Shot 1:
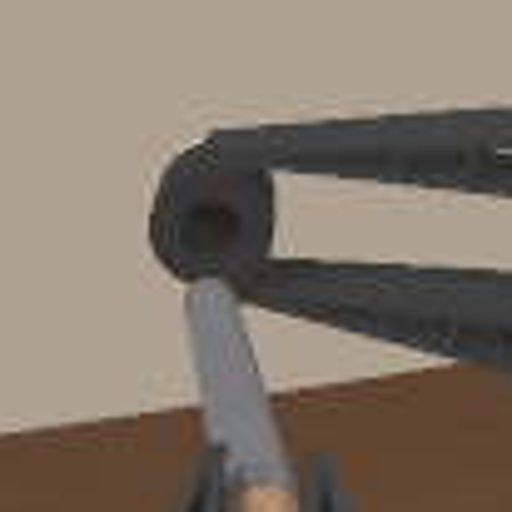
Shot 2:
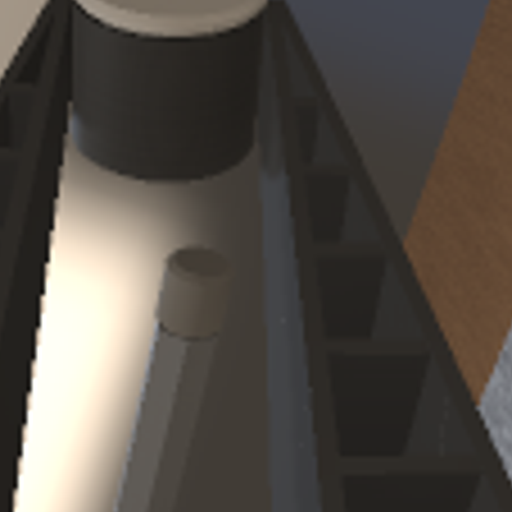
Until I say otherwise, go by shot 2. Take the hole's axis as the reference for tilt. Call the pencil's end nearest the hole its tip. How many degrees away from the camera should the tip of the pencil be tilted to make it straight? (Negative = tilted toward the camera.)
-7.7°
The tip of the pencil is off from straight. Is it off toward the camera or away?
away
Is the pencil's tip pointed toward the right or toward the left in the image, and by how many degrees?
Toward the right, 7.6°
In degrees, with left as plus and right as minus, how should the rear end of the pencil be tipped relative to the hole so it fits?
-7.6°
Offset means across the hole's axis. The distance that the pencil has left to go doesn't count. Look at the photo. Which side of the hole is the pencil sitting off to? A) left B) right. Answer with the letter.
B
